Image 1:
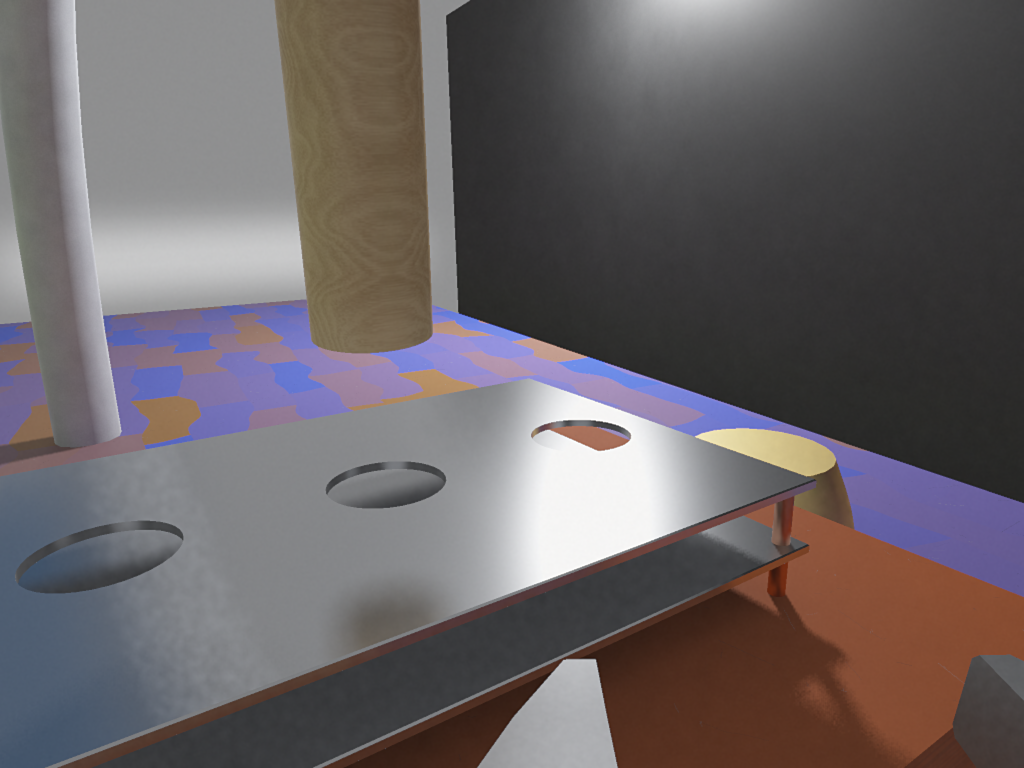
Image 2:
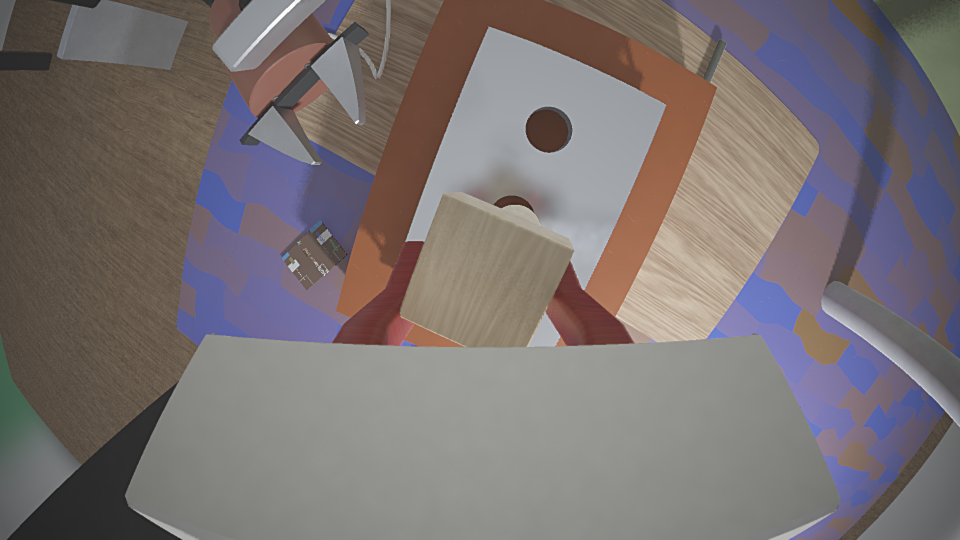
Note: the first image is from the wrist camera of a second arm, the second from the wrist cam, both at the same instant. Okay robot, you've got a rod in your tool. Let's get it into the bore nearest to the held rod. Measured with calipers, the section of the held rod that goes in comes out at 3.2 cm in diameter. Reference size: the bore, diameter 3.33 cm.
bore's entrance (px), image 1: [386, 483]
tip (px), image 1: [372, 334]
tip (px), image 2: [515, 230]
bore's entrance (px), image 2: [511, 218]
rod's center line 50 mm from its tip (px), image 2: [507, 242]
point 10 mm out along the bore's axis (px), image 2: [511, 220]
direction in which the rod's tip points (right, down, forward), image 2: [0.16, -0.21, 0.96]
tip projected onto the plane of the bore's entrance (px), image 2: [514, 219]
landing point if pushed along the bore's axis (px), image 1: [384, 480]
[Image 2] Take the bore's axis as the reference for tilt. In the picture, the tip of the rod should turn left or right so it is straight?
left
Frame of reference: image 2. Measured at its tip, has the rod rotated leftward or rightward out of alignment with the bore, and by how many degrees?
Rightward, 4.9°
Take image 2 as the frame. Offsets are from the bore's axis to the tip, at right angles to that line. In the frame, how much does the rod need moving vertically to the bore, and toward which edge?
1 mm, toward the top edge
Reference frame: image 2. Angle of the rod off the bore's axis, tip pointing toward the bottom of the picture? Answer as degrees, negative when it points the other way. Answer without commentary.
+4.3
